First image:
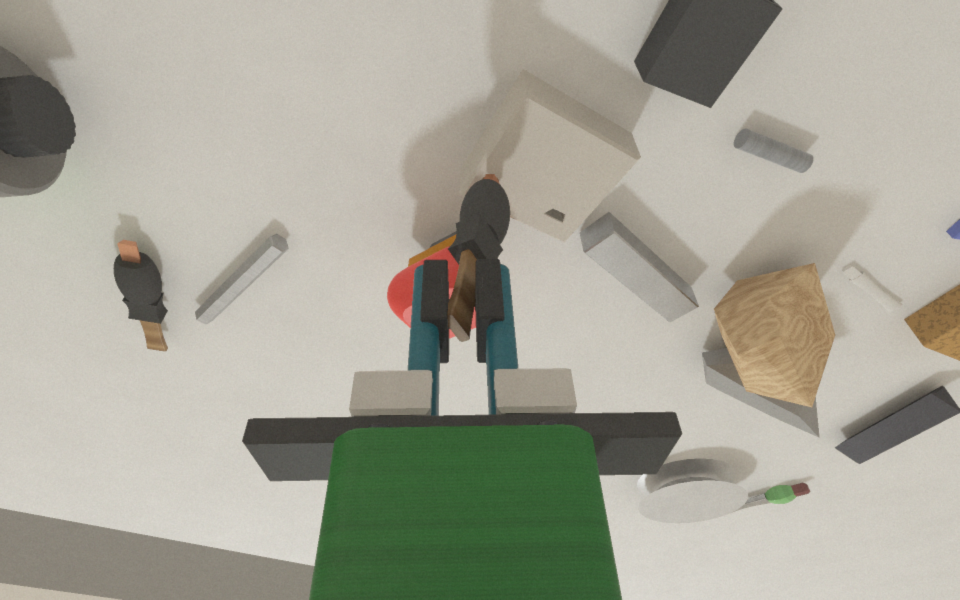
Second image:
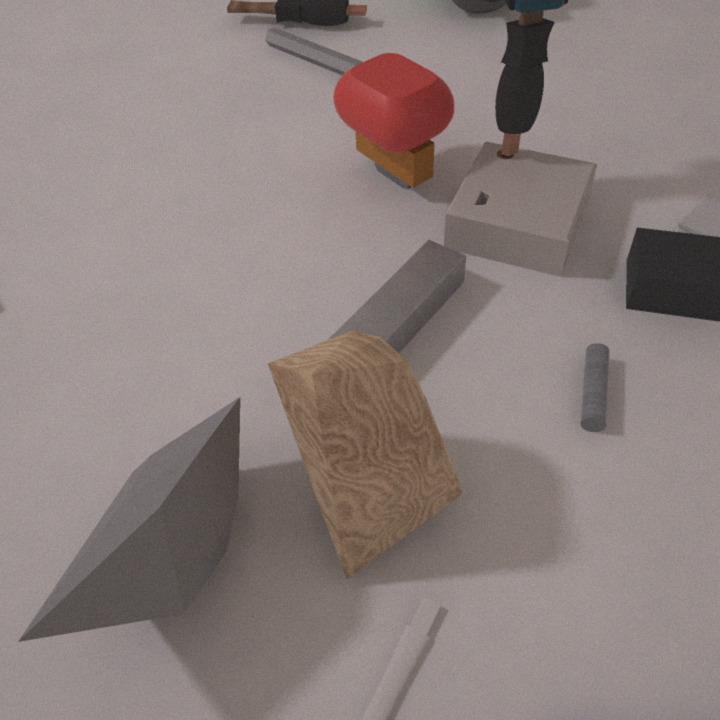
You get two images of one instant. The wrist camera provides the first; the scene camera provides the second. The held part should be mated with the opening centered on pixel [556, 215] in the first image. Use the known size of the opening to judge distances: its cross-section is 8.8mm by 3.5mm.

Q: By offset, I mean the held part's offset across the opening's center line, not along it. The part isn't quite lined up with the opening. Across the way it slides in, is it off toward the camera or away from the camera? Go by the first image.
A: toward
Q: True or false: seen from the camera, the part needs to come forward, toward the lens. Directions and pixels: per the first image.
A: False
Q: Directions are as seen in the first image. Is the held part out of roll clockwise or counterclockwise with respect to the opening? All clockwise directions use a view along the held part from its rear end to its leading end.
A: clockwise
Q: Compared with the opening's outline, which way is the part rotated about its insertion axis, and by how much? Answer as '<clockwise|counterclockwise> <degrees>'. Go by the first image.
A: clockwise 30
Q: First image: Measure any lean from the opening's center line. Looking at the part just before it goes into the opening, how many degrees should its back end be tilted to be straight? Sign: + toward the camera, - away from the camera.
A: -5°
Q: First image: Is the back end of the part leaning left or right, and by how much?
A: Left, 8°
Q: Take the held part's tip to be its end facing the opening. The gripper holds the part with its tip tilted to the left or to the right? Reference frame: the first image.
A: The tip is tilted to the right.
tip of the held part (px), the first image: (494, 180)
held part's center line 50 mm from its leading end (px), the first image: (471, 267)
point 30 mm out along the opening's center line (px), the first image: (565, 268)
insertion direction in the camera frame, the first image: [0.01, -0.74, 0.67]
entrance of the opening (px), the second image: (482, 198)
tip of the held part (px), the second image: (510, 153)
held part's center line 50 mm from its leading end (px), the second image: (531, 15)
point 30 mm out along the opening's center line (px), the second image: (490, 125)
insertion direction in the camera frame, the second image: [0.03, 0.64, 0.76]
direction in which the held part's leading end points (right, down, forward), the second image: [-0.02, 0.76, 0.65]
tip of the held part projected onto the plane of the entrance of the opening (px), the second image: (510, 156)
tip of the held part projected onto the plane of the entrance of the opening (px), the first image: (494, 178)
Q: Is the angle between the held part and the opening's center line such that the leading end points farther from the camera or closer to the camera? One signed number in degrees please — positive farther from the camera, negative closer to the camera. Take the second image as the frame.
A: -10
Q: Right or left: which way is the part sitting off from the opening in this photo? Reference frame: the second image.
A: right
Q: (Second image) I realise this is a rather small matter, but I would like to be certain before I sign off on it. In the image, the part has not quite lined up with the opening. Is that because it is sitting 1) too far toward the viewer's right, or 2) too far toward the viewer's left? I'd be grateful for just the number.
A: 1
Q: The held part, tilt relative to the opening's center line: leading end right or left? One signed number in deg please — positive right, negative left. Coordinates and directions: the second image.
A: -1
